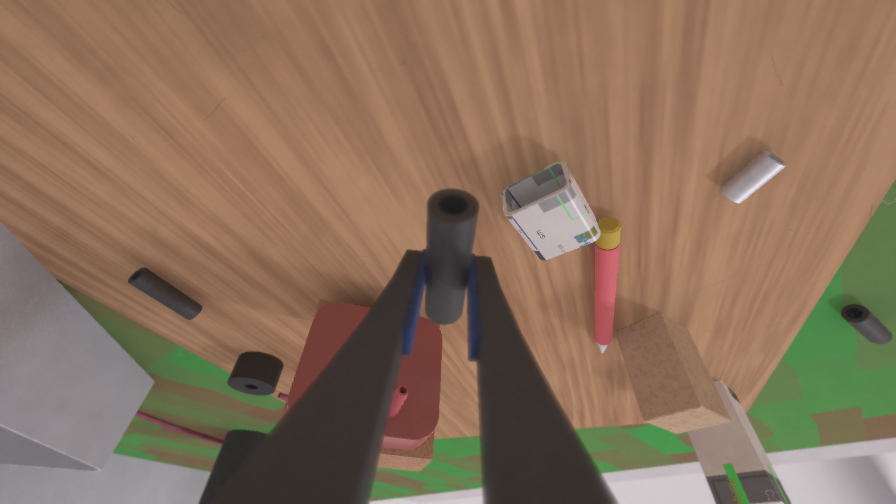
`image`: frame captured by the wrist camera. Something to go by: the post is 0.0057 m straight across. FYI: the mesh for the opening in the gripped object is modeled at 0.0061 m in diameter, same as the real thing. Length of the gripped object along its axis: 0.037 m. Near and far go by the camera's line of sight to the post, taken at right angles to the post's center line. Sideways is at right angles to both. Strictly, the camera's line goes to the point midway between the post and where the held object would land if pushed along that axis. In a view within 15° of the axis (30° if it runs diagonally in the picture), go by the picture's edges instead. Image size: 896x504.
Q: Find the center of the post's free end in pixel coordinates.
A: (403, 390)
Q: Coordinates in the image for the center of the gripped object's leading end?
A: (443, 308)
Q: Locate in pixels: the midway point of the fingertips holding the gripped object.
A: (448, 262)
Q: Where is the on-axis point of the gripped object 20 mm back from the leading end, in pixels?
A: (448, 261)
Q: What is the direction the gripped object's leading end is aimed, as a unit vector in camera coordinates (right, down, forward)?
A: [-0.05, 0.68, 0.73]
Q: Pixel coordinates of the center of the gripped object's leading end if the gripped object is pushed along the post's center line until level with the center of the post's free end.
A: (399, 392)
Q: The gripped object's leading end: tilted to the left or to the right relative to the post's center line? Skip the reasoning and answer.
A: Right
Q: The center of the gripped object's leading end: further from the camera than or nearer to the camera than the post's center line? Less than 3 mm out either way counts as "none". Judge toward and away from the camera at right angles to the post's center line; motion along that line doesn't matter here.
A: none
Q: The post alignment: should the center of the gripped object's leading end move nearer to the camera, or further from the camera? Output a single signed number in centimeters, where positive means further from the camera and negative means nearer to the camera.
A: 0.2
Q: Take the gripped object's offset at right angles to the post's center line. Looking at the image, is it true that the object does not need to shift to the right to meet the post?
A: No
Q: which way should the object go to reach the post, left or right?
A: right
